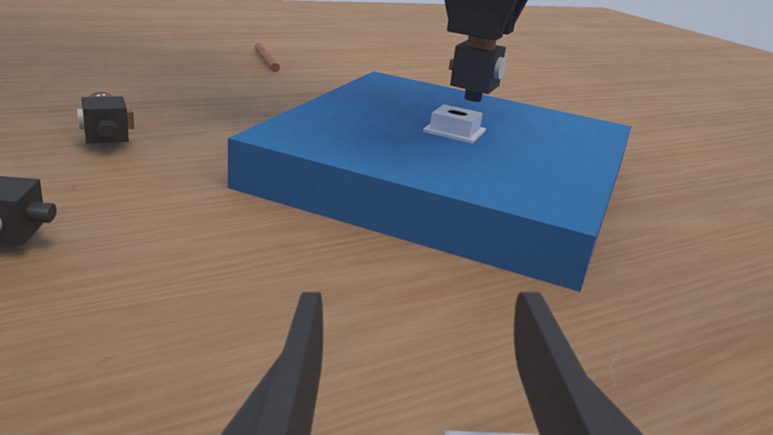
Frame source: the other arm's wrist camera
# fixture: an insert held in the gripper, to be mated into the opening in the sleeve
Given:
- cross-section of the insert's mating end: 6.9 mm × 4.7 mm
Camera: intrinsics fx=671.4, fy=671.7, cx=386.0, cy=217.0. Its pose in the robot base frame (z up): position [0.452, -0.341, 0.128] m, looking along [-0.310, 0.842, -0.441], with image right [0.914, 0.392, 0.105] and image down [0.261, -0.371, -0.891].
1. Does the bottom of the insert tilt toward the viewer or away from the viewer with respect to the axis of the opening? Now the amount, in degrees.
away, 2°
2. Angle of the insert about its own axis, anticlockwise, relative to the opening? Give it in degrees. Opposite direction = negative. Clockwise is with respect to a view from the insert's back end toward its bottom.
-3
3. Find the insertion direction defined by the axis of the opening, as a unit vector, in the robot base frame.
[0.00, 0.00, -1.00]
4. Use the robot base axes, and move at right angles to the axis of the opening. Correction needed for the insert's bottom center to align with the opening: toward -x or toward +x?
-x
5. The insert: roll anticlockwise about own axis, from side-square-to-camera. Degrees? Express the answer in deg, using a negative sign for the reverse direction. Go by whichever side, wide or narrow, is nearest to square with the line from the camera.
-17
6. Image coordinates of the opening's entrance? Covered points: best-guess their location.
(457, 112)
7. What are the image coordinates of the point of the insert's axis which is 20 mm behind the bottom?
(480, 47)
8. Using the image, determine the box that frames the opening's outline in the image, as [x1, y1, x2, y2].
[448, 110, 467, 115]
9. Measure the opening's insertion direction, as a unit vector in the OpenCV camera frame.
[-0.11, 0.89, 0.44]
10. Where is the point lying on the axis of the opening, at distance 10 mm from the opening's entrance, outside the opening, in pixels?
(461, 87)
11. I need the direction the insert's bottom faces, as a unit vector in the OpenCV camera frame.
[-0.09, 0.88, 0.47]
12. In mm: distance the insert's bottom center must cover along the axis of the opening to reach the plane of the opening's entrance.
6.4 mm
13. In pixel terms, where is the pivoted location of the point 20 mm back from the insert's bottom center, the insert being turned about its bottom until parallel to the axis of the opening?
(481, 47)
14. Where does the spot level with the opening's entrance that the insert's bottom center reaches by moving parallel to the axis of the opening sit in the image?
(470, 115)
